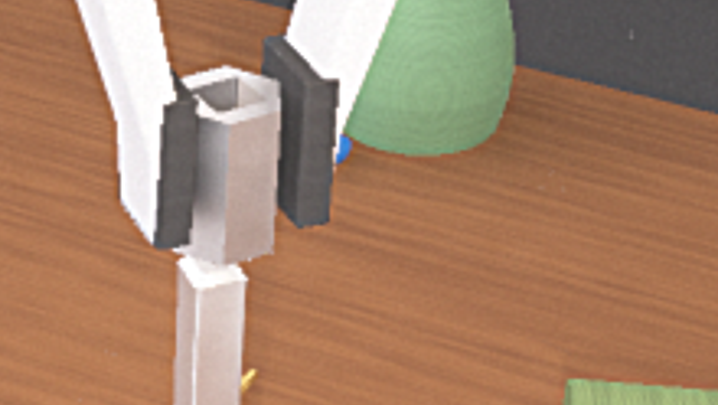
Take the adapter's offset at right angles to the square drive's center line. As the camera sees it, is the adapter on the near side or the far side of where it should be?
the near side
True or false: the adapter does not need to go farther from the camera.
False
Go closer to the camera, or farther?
Farther.
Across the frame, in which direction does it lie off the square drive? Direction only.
right
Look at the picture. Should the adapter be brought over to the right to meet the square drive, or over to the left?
left
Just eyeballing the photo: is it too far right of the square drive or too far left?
It's too far right.
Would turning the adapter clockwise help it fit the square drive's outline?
Yes.
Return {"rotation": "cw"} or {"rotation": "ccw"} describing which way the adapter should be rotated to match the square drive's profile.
{"rotation": "cw"}
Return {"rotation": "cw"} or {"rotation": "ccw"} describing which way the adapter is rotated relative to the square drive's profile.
{"rotation": "ccw"}
